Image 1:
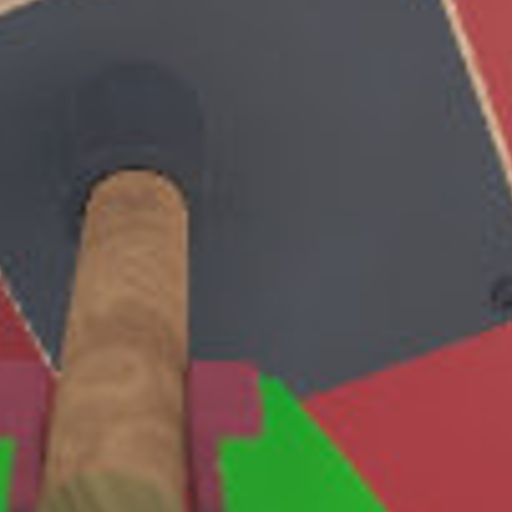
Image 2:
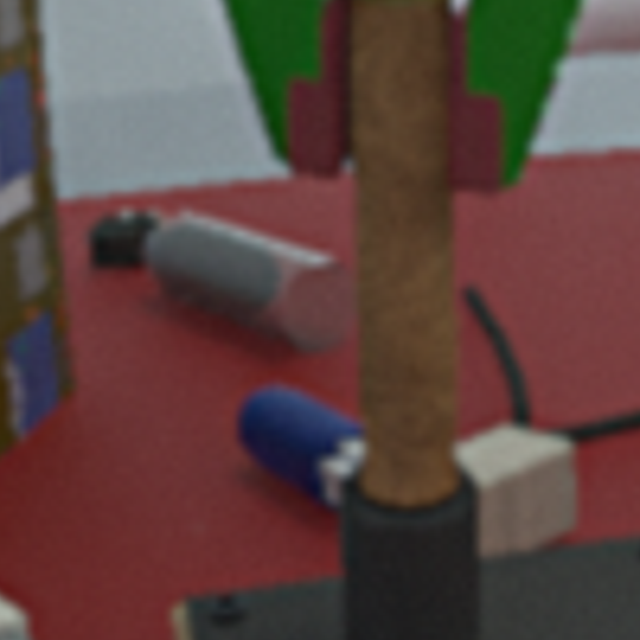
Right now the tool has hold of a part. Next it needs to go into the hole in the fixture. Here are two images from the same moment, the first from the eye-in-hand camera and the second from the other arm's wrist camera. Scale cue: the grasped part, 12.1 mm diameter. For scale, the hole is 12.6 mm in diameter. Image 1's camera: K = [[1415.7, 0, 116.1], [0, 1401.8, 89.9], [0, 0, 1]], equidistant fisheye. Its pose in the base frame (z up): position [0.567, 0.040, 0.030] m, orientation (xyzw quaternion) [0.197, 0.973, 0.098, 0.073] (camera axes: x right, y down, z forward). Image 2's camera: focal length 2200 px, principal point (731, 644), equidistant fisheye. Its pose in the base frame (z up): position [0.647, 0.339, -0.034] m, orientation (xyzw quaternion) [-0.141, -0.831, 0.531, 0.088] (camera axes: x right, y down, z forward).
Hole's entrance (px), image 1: (134, 212)
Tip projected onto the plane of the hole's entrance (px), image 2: (410, 486)

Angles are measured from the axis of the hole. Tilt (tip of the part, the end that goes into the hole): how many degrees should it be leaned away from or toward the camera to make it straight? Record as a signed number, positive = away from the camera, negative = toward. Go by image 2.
5.2°

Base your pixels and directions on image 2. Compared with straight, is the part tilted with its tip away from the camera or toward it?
It's tilted with its tip toward the camera.
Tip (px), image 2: (410, 482)
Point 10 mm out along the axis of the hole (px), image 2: (407, 418)

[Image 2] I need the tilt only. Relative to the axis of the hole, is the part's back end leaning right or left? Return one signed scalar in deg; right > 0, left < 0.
-0.3

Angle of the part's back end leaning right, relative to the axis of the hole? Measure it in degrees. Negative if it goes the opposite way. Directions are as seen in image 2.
-0.3
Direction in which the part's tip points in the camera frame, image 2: [-0.05, 0.86, 0.52]
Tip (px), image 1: (136, 216)
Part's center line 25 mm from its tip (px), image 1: (128, 312)
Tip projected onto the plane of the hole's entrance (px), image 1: (136, 213)
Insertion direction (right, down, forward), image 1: [0.02, -0.40, 0.92]
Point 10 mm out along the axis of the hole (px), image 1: (133, 254)
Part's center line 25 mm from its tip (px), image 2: (406, 298)
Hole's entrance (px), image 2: (408, 486)

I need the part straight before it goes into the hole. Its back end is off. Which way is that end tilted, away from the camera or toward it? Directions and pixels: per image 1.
Toward the camera.

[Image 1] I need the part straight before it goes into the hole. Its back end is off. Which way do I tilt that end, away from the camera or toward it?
Away from the camera.
